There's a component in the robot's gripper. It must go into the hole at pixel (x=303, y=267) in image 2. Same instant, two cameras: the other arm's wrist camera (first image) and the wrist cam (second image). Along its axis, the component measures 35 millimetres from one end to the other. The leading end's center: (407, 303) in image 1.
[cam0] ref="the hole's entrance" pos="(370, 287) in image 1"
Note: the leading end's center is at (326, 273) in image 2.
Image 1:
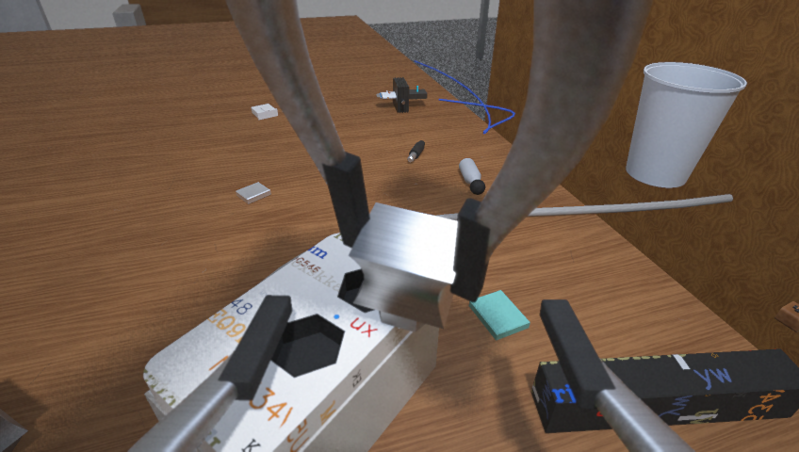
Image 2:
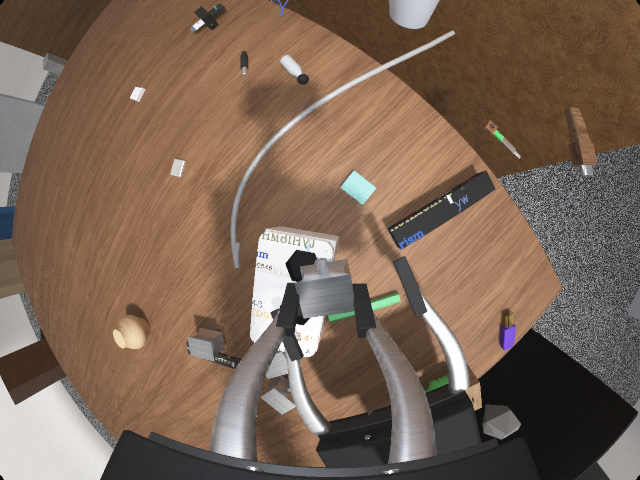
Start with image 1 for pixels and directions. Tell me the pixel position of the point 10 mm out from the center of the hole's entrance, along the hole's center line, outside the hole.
(370, 267)
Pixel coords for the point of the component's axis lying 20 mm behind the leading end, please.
(409, 269)
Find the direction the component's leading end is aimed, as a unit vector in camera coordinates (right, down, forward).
[-0.02, 0.70, 0.72]
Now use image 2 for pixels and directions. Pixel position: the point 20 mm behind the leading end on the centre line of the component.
(326, 286)
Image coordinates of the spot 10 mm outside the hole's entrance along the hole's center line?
(300, 270)
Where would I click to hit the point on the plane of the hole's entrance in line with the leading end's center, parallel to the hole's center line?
(327, 272)
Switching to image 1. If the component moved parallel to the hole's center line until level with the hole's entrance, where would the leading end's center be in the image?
(407, 308)
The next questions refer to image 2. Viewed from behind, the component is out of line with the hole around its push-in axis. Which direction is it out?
Counterclockwise
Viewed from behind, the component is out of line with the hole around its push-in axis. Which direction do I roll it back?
Clockwise
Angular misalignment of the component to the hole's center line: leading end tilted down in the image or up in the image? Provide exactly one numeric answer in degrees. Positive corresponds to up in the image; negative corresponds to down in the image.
9
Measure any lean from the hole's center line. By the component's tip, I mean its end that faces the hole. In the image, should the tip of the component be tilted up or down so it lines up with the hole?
down
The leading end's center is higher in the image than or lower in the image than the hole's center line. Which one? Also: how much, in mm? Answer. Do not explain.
3.4 mm lower
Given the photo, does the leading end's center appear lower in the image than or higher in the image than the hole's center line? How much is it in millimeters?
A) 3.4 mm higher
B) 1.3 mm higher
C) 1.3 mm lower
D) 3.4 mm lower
D
